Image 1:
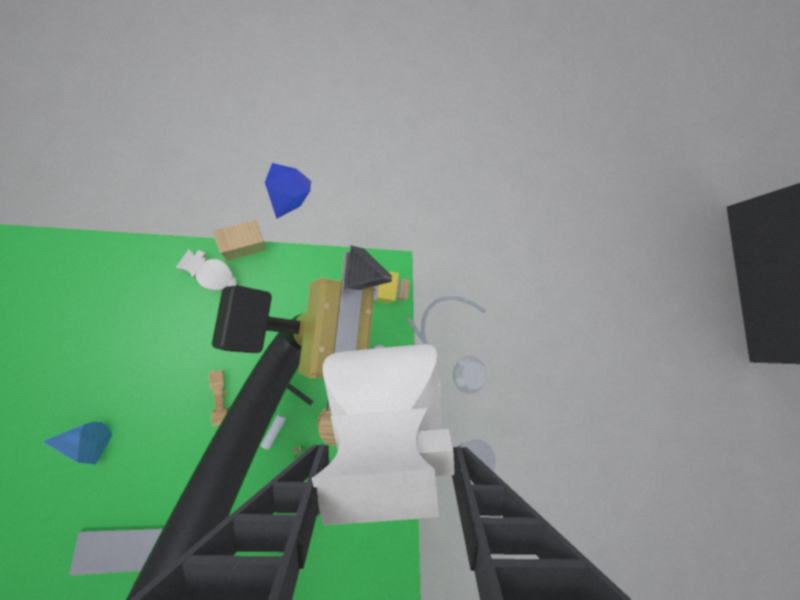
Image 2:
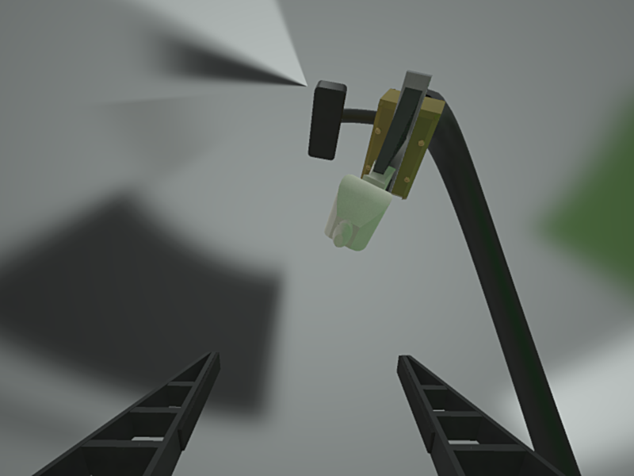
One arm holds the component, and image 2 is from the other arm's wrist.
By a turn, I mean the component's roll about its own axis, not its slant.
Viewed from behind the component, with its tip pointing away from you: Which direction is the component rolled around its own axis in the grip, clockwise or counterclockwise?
Counterclockwise
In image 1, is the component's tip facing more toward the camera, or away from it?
Away
